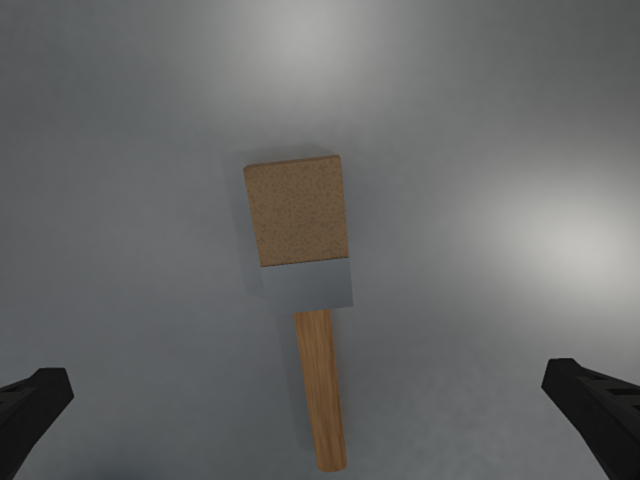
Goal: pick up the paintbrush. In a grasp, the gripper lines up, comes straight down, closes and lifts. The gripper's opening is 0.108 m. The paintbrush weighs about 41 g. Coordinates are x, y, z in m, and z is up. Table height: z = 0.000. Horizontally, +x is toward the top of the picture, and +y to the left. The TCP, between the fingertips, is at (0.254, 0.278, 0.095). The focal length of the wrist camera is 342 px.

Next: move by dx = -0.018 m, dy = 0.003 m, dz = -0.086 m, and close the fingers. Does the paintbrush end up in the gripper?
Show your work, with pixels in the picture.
Open fingertips: (191, 280) and (415, 278)
Their height above the table: 0.009 m
Way in: clear.
The fingers overlap it by 0.004 m from their tips.
Width at the pads: 0.041 m
Once gripped, the pads press on it about 5° from head-on.
Weight: about 41 g
Center of mass: (312, 310), 0.019 m horizontally from the middle of where it's gripped
The pads can hold that.
Answer: Yes.

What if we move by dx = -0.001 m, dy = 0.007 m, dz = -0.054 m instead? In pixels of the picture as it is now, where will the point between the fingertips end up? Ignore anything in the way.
(292, 276)

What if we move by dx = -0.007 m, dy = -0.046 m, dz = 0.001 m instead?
(505, 398)
